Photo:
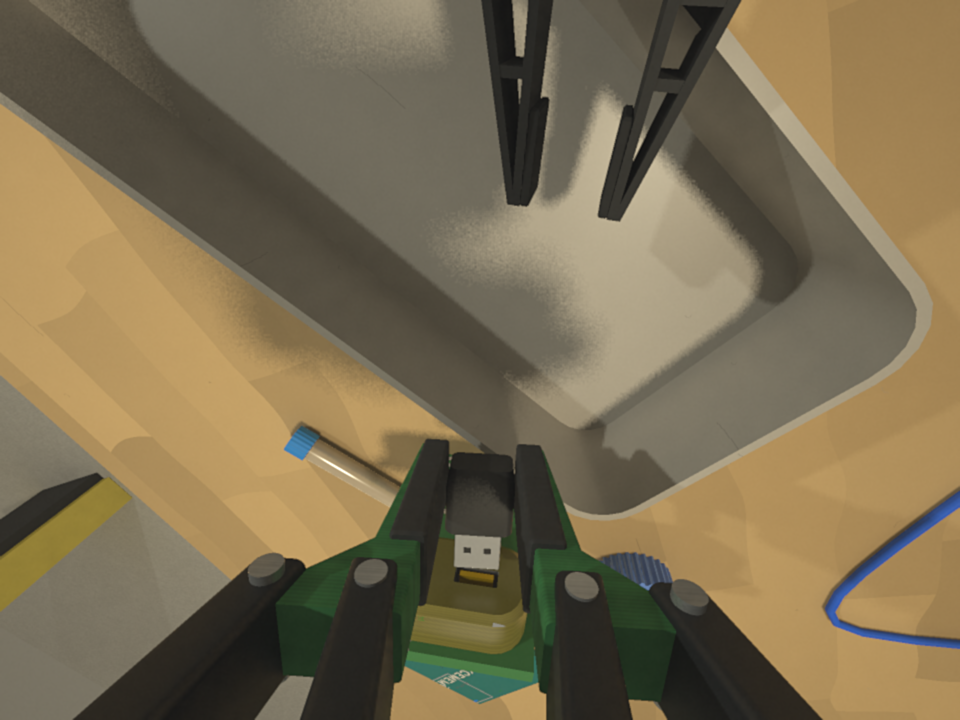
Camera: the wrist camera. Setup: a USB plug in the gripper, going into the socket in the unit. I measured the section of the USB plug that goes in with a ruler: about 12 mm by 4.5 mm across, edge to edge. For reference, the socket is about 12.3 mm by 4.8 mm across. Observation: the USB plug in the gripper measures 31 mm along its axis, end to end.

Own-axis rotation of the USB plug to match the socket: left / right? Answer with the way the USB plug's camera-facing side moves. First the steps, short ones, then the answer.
Across its tip, its midline runs from [454, 560] to [498, 563]
Matched to the socket, that would run from [455, 559] to [498, 565]
So it's rolled about 5° right
So: left
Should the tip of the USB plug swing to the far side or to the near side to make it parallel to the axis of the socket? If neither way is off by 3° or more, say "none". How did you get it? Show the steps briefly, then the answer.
Tip at [476, 562]
30 mm back along its center line: [482, 463]
If it were straight, that would be at [479, 485]
The difference has a component of 24.7 px to the far side
At about 3.12 px/mm, that's 24.7 / 3.12 = 7.9 mm
Its rear end leans asin(7.9 / 30) = 15° that way, so its tip points to the near side
So: far side
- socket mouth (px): [476, 576]
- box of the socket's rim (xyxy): [453, 565, 498, 588]
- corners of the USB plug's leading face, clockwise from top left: [455, 554], [498, 557], [498, 570], [453, 567]
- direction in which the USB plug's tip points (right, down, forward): [-0.05, 0.97, 0.25]
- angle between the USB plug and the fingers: 90°
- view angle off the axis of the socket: 30°
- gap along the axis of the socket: 6.7 mm
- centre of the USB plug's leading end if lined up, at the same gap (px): [476, 562]
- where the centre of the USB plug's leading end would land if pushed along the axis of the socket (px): [476, 576]
